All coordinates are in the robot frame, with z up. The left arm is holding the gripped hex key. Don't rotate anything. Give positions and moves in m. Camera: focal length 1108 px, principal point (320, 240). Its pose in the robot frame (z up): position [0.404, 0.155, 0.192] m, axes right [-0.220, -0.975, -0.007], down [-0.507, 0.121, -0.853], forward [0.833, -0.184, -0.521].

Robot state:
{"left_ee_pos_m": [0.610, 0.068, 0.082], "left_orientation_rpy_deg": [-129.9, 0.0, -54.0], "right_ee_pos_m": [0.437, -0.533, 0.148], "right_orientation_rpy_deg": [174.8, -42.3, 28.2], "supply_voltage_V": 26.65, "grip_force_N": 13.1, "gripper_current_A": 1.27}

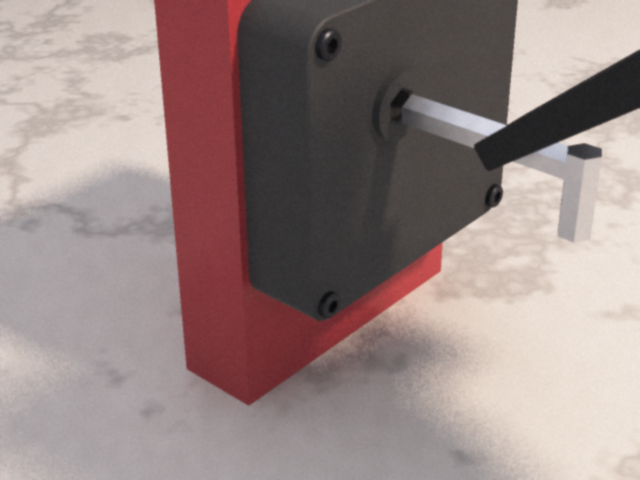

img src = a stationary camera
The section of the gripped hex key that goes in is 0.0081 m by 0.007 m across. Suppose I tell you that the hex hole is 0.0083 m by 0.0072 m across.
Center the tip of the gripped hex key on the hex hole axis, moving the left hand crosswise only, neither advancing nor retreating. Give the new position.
[0.610, 0.068, 0.082]

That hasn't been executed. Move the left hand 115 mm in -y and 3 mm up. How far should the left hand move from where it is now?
[0.000, -0.115, 0.003]

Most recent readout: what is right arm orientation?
[174.8, -42.3, 28.2]
